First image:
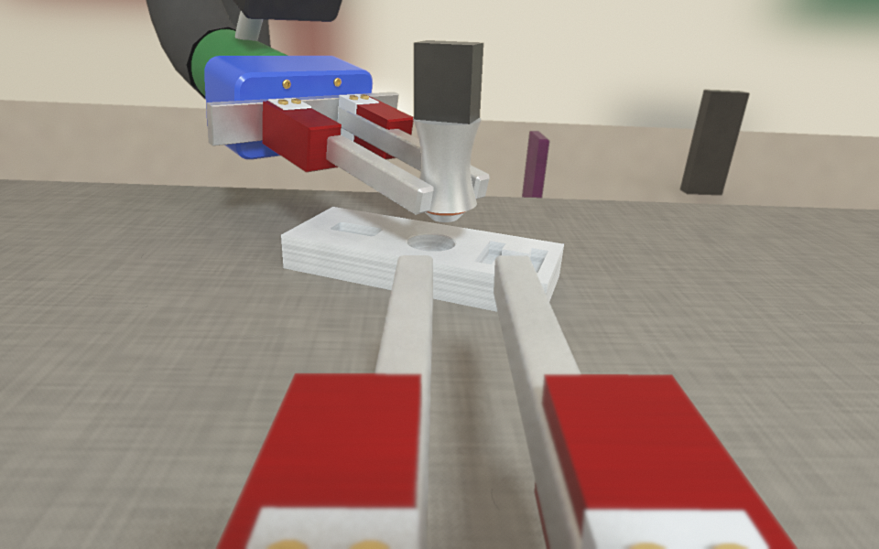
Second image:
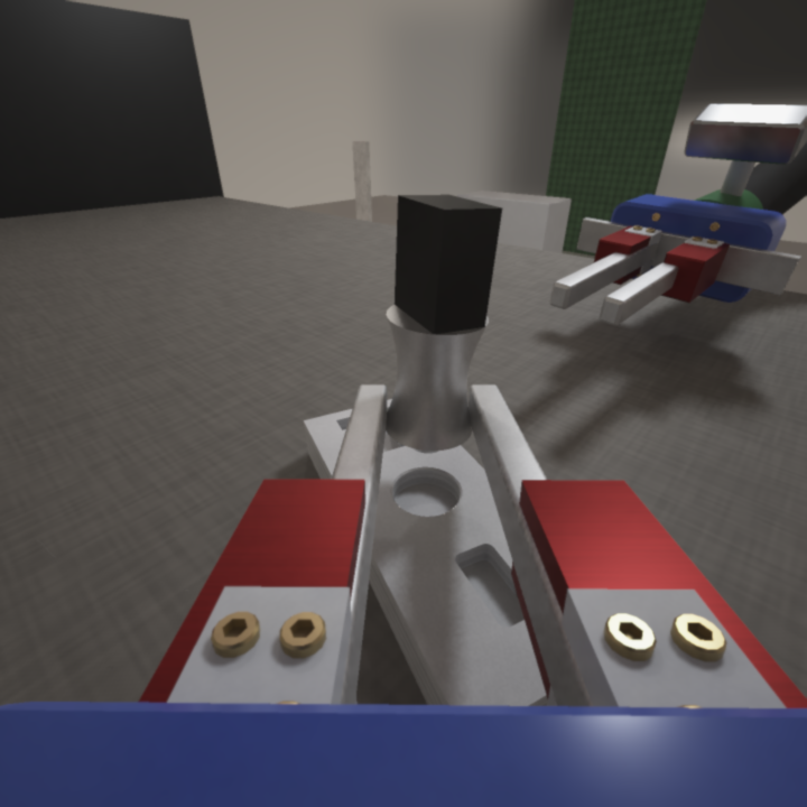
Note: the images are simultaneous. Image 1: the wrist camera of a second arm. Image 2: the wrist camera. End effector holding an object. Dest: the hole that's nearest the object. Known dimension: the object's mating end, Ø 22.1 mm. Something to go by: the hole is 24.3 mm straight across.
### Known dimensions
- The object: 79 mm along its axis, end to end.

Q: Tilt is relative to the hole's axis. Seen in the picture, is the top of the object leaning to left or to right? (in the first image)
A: left
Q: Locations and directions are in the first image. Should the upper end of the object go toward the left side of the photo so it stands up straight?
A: No
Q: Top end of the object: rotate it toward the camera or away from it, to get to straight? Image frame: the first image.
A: Away
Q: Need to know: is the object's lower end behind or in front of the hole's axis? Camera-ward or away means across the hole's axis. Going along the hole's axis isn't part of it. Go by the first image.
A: In front
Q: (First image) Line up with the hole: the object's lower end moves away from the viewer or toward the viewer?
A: Away
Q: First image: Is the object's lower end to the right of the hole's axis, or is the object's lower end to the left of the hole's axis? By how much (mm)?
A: Right, 6.0 mm
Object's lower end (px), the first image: (444, 217)
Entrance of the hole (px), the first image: (431, 241)
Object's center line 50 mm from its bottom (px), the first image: (447, 111)
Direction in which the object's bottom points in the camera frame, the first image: [-0.02, 0.89, 0.45]
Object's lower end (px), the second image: (426, 441)
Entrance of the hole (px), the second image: (426, 490)
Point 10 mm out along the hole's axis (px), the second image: (427, 468)
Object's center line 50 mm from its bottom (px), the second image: (438, 305)
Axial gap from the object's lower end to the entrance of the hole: 15.3 mm
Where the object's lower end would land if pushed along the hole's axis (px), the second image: (425, 474)
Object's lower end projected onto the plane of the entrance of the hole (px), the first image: (442, 246)
